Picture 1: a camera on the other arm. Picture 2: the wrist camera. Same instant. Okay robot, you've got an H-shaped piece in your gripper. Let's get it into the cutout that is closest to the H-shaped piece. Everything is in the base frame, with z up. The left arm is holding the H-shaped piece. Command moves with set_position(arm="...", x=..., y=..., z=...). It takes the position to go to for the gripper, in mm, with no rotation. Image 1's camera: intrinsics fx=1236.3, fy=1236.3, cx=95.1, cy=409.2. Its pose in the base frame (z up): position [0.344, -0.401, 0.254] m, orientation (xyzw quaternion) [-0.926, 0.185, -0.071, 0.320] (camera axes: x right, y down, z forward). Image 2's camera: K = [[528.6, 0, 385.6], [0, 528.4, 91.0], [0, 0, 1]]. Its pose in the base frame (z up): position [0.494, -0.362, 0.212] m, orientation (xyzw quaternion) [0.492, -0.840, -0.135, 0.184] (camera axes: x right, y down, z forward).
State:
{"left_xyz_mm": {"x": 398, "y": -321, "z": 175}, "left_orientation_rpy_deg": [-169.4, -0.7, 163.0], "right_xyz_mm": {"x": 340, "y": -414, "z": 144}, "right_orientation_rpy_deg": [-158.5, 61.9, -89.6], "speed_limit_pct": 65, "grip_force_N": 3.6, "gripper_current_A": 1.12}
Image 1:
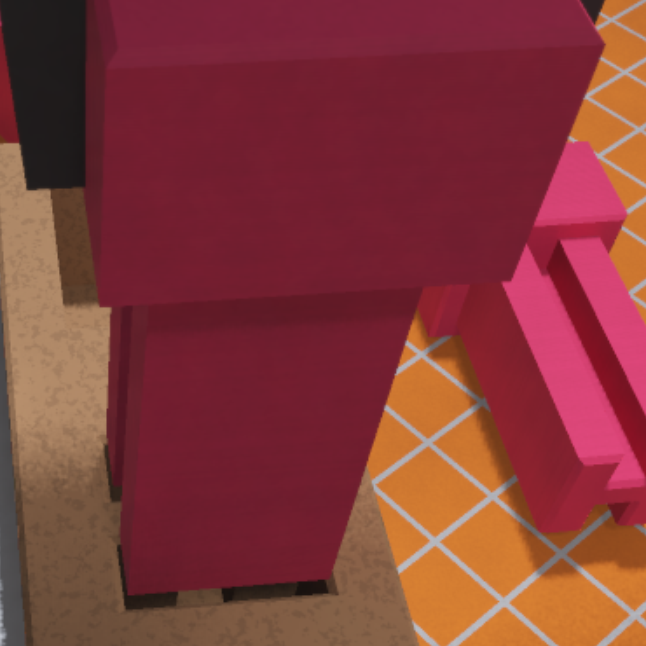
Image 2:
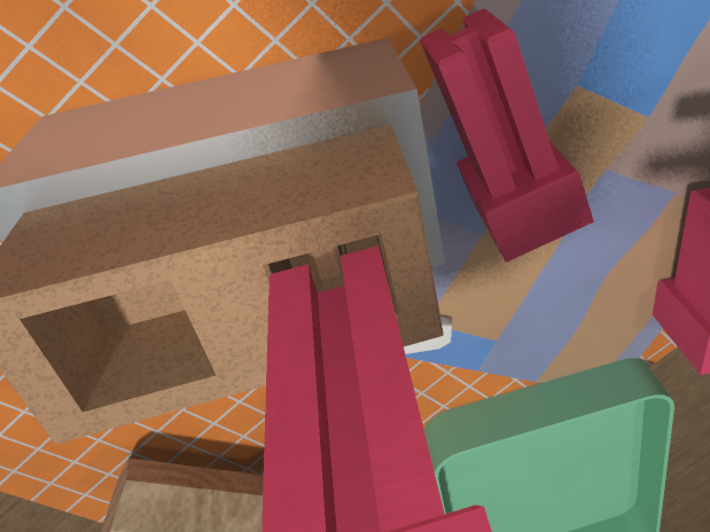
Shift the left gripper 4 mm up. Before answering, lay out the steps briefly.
Now at {"x": 398, "y": -321, "z": 175}
Move by {"x": 0, "y": 0, "z": 4}
x: 398 + 0 = 398
y: -321 + 0 = -321
z: 175 + 4 = 179
Final answer: set_position(arm="left", x=398, y=-321, z=179)
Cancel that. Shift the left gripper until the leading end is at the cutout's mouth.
set_position(arm="left", x=398, y=-321, z=174)
